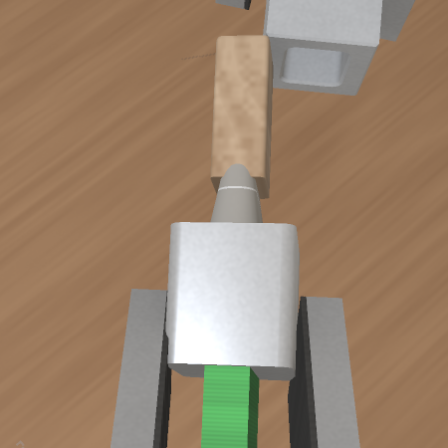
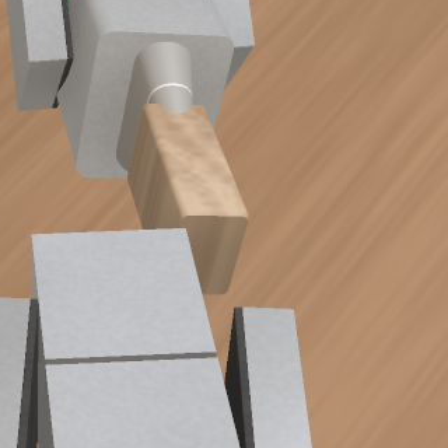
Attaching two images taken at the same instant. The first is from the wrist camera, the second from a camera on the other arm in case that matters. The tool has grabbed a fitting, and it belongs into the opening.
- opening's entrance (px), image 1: (314, 67)
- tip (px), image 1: (245, 51)
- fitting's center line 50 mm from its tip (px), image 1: (234, 353)
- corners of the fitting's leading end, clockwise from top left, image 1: (217, 35), (268, 35), (272, 65), (224, 66)
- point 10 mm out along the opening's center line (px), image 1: (309, 123)
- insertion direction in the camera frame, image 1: [0.11, -0.98, 0.19]
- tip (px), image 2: (205, 256)
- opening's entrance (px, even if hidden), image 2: (104, 300)
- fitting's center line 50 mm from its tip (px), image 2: (128, 42)
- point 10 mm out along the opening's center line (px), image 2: (96, 249)
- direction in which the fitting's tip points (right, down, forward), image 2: [0.11, 0.64, -0.76]
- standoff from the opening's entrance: 0.001 m
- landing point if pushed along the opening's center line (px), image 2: (206, 259)
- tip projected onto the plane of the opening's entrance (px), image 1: (246, 47)
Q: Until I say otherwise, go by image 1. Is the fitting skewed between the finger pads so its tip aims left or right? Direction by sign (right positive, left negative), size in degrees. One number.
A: 0
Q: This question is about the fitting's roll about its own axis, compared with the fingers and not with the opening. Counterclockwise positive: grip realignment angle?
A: -7°
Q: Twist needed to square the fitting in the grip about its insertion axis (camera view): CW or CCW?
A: CW
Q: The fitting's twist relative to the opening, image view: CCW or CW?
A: CCW
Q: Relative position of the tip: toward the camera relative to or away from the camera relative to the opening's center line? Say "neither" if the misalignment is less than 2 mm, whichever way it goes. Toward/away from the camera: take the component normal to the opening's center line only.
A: toward
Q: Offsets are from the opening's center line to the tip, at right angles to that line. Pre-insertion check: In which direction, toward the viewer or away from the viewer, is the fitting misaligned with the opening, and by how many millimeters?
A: Toward the viewer, 6 mm
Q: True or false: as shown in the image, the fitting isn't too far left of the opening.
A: False
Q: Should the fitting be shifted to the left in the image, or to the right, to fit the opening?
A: It should be shifted to the right.
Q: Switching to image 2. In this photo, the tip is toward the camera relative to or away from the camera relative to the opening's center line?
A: toward
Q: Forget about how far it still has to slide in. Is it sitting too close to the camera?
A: Yes
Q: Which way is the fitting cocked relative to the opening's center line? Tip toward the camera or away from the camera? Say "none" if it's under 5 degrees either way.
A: none
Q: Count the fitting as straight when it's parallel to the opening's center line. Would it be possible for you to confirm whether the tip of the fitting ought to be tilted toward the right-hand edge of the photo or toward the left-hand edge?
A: It ought to be tilted toward the left-hand edge.
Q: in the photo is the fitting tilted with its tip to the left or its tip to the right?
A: right
